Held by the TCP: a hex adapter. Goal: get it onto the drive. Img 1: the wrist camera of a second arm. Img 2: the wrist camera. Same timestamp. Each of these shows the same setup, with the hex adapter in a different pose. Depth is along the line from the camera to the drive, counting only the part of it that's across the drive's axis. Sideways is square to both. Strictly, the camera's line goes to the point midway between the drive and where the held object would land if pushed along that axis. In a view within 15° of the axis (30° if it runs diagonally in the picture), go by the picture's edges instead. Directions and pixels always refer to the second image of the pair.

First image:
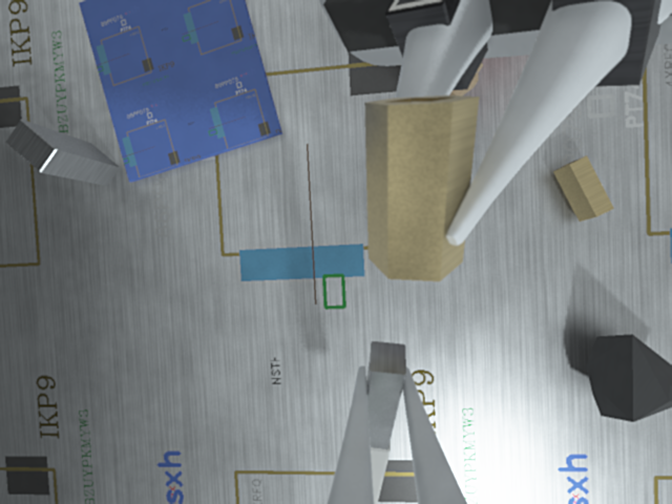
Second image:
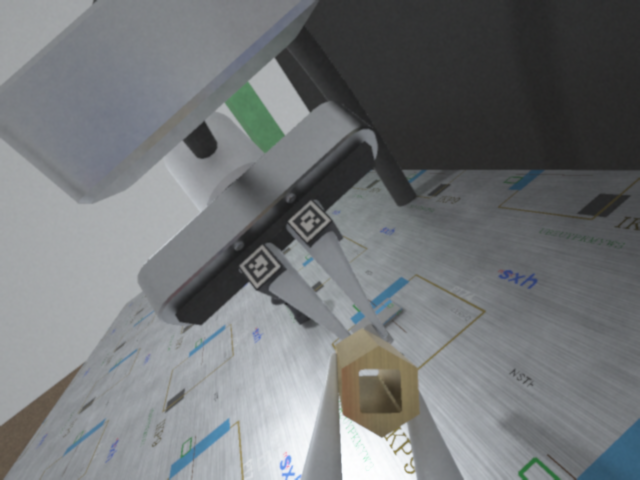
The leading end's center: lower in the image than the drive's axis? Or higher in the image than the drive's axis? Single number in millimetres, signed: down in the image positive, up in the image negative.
6.5
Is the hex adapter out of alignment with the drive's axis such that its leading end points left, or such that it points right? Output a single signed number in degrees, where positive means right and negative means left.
-13
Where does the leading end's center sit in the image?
[363, 360]
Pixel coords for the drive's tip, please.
[368, 339]
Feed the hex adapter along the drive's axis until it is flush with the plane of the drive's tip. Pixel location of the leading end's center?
[370, 355]
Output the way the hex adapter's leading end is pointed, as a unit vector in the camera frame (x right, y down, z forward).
[0.00, 0.12, 0.99]
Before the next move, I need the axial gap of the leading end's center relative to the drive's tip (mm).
29.5

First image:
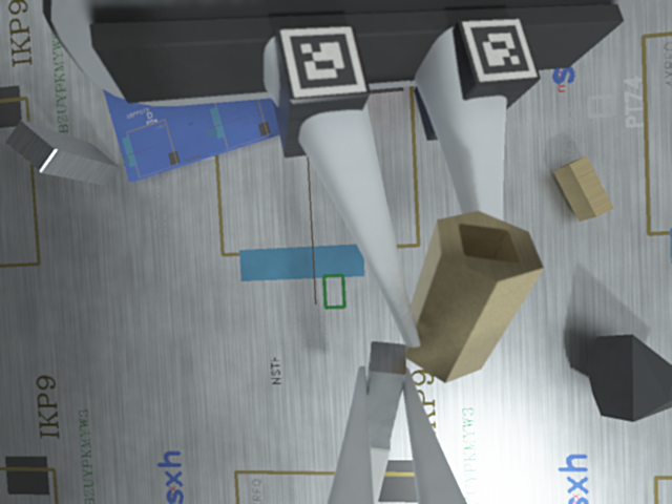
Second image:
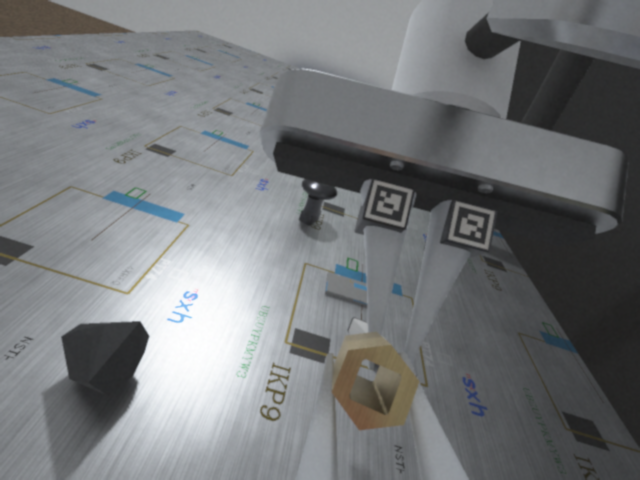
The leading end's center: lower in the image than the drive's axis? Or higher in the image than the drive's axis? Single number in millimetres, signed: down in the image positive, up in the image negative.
-4.9
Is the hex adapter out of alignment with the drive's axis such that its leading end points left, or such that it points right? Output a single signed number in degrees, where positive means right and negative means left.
3
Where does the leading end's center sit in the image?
[364, 361]
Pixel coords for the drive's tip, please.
[394, 371]
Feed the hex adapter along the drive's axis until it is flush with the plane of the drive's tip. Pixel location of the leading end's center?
[362, 356]
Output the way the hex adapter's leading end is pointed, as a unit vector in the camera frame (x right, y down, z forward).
[0.05, 0.16, 0.99]
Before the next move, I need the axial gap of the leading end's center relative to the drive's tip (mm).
7.8

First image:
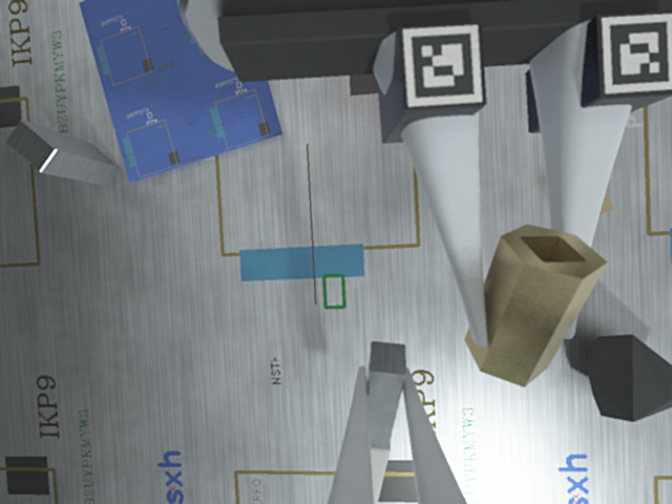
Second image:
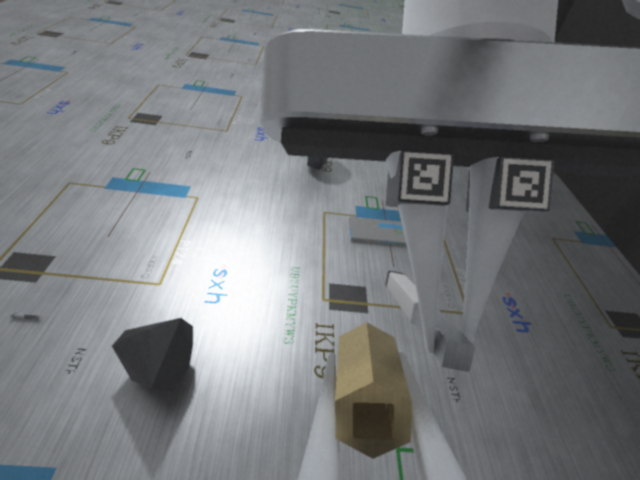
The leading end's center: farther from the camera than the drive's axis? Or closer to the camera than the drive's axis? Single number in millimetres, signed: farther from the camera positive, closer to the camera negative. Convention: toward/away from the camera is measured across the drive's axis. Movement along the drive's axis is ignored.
-16.2
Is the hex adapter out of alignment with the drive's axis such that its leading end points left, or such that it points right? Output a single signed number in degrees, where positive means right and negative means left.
5
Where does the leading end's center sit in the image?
[366, 351]
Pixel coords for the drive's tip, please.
[458, 356]
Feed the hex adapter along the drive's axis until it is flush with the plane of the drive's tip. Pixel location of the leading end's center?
[366, 349]
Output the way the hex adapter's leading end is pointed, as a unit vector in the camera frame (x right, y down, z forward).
[0.08, -0.19, 0.98]
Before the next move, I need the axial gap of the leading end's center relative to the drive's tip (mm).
1.1

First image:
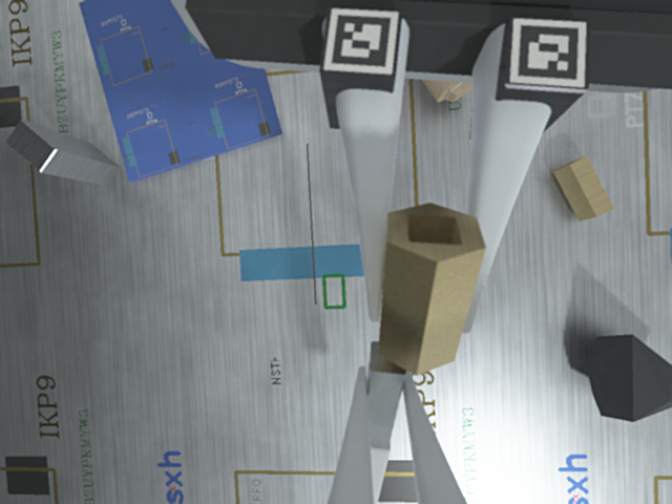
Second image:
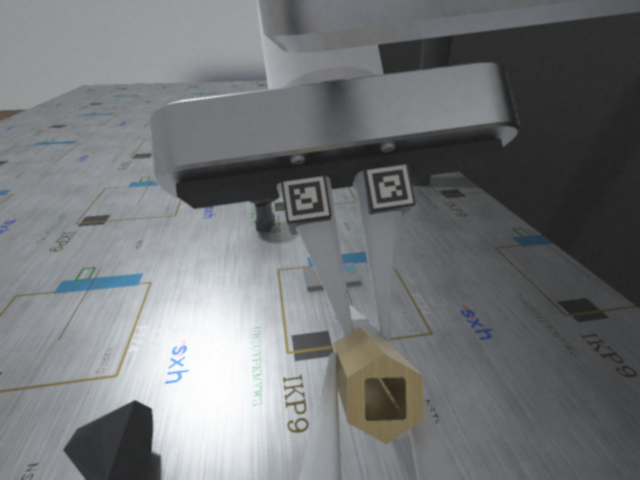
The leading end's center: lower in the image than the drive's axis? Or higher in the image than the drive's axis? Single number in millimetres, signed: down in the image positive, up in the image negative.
0.5
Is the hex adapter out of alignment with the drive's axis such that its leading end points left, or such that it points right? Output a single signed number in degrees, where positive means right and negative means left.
-2
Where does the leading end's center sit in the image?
[360, 358]
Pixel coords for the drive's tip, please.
[374, 351]
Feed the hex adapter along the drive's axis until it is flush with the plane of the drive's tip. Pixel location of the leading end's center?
[357, 352]
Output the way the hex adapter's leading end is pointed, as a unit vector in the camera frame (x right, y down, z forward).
[-0.06, 0.05, 1.00]
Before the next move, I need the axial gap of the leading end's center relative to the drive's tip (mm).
7.8
